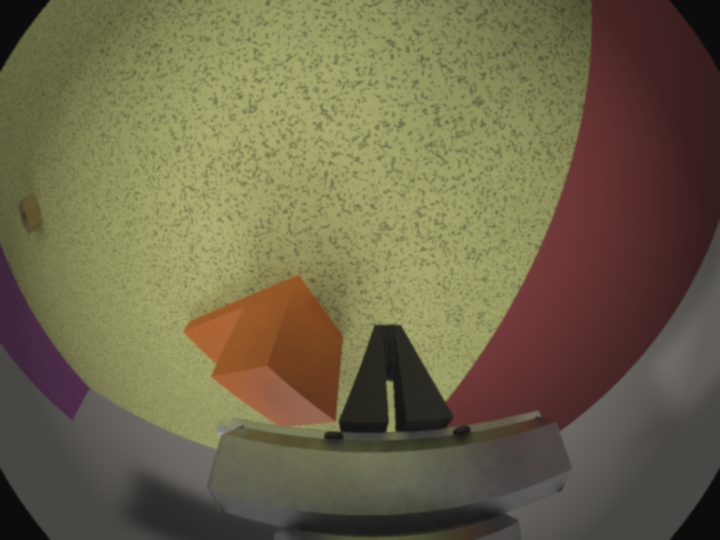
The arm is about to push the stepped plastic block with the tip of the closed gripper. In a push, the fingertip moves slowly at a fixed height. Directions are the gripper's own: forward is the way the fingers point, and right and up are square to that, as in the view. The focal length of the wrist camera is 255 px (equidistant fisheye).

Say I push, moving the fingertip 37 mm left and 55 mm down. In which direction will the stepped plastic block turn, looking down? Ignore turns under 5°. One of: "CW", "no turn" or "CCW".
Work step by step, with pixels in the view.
The push goes from [386, 334] to [315, 393].
In the view, it goes mostly left.
The center of mass is at [270, 350]. Projected to the push's height, it's at [260, 381].
The push's line passes below the center of mass.
Pushing left, below the center of mass, turns it clockwise.
Answer: CW
